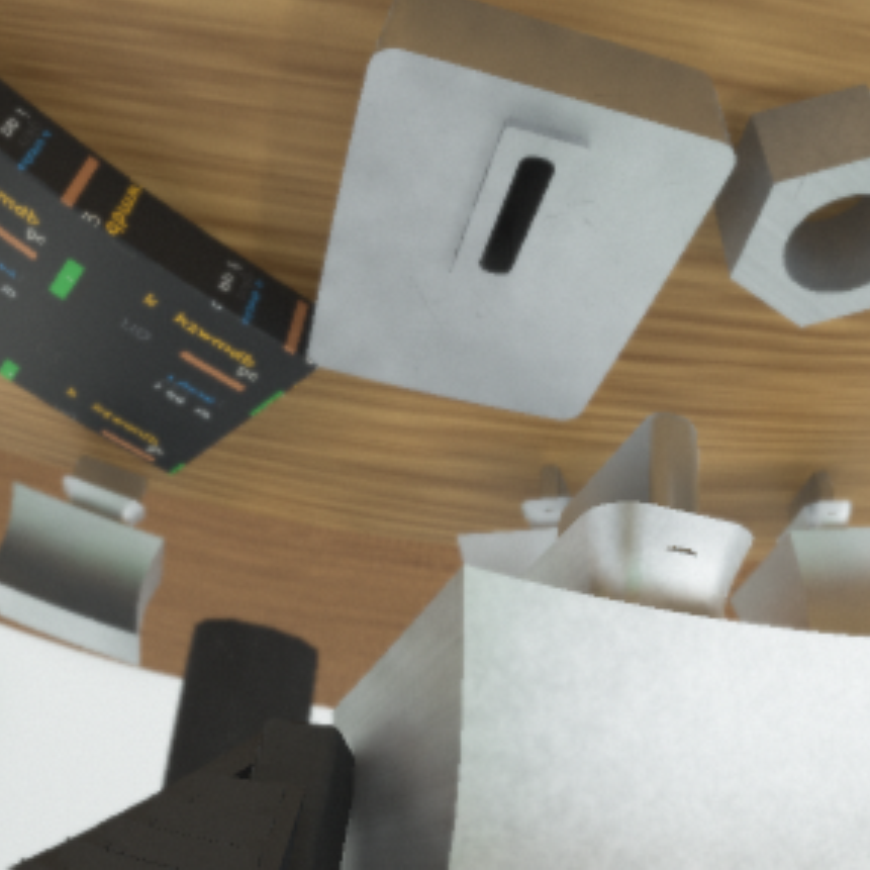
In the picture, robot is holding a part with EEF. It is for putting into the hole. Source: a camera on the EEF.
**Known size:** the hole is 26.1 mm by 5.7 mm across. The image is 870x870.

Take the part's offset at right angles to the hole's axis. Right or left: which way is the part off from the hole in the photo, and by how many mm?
Right, 13.4 mm

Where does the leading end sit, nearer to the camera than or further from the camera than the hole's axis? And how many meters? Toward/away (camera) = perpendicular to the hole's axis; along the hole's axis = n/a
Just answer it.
Nearer, 0.0088 m

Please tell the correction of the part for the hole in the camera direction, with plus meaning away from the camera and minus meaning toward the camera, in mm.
+8.8 mm

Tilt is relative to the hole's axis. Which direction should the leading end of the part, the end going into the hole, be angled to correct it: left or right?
left

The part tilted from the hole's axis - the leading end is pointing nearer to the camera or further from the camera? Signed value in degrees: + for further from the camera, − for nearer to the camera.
2

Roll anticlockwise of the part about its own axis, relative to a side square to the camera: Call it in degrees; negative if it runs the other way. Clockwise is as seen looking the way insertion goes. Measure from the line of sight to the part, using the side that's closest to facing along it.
-25

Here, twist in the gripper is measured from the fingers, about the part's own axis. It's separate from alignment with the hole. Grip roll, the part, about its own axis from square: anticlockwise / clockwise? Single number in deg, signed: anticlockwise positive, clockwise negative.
-25

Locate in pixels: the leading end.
[622, 473]

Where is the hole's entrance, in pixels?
[515, 219]

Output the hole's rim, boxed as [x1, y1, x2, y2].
[479, 156, 554, 274]

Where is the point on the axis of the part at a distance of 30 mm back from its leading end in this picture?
[610, 744]

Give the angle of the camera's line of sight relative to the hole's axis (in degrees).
42°

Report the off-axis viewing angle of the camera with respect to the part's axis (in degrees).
58°

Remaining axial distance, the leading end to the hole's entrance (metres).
0.0513 m

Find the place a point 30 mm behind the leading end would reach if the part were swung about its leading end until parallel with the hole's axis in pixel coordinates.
[639, 746]

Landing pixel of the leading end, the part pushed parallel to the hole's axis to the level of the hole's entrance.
[601, 175]

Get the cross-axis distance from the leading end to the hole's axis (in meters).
0.0160 m
